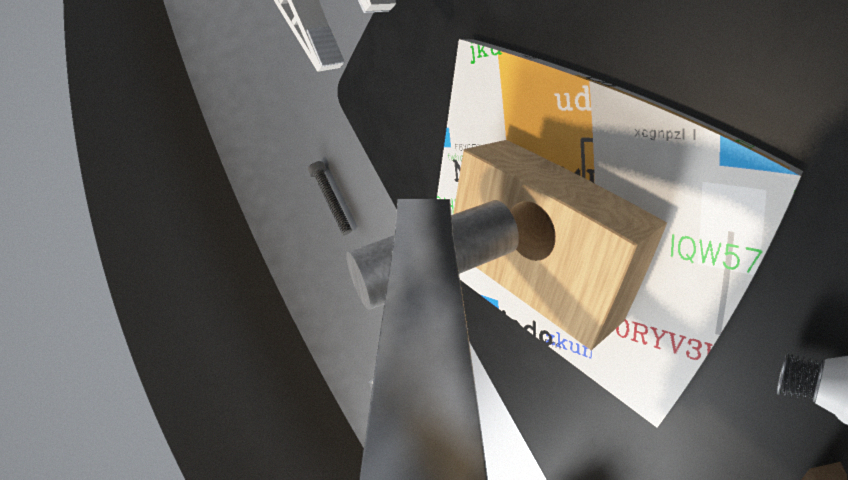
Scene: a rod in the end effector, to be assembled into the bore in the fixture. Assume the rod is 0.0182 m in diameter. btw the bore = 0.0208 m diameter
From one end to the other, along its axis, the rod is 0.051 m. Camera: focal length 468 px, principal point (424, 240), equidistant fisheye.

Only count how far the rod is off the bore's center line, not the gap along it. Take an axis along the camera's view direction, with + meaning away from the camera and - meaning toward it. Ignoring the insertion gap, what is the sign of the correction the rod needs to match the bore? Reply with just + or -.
-
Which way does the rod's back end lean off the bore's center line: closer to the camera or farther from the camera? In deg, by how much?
17 degrees farther
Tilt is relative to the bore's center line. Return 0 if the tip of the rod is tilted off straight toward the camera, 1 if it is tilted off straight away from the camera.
0
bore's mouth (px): (530, 231)
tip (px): (502, 226)
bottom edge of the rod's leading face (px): (512, 252)
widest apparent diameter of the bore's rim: 62 px
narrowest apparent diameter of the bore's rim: 46 px
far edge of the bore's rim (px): (509, 239)
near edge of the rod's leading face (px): (514, 220)
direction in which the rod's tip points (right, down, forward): [0.89, -0.32, 0.33]
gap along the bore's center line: 8 mm
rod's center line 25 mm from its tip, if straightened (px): (447, 248)
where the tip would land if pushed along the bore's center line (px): (517, 220)
